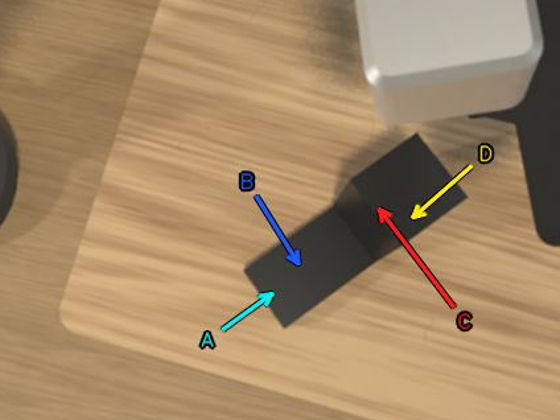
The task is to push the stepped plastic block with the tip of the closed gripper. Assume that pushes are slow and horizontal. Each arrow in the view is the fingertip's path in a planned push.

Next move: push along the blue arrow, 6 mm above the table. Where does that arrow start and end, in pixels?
From [256, 196] to [298, 263]

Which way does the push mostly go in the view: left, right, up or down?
down

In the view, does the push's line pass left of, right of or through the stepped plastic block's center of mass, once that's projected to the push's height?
Left of it

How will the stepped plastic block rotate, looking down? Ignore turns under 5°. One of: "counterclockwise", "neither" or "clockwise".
counterclockwise
